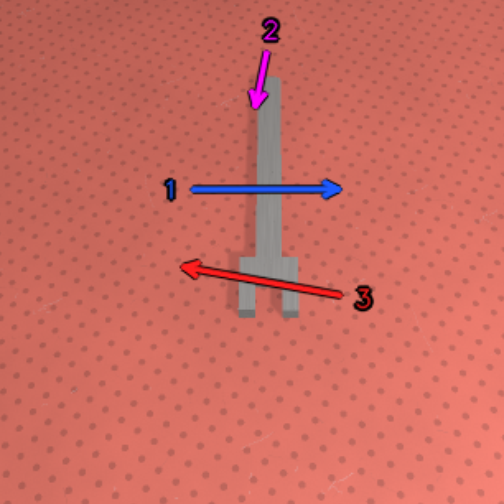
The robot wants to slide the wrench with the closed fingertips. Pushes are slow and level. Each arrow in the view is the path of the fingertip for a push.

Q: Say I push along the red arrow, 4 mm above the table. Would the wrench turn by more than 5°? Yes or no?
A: Yes
